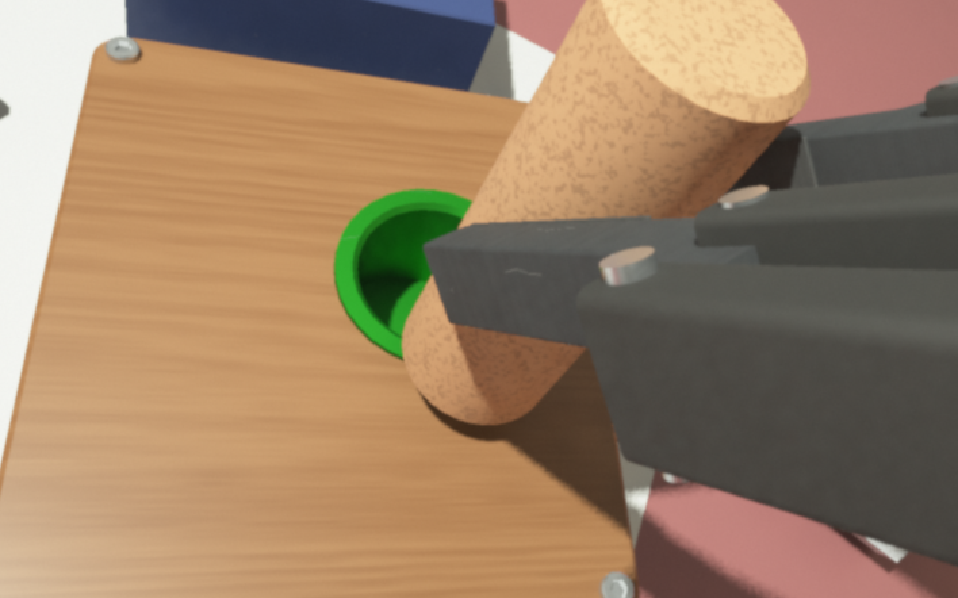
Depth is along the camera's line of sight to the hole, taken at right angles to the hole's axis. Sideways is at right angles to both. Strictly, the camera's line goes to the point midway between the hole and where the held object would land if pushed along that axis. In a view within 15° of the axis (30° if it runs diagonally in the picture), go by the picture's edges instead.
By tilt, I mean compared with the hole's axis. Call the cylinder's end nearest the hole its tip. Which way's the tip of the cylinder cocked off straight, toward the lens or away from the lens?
Toward

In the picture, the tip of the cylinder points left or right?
left

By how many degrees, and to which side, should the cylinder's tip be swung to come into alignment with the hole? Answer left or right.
2 degrees, right

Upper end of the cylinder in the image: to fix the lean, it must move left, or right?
left

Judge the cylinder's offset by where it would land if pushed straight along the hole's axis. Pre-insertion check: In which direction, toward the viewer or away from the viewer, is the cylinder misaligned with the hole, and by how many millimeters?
Toward the viewer, 15.4 mm

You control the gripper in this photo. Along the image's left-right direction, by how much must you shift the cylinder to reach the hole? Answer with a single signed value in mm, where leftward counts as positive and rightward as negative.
+14.2 mm

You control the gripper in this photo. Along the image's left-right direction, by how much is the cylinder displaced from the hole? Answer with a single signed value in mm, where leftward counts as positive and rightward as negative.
-14.2 mm
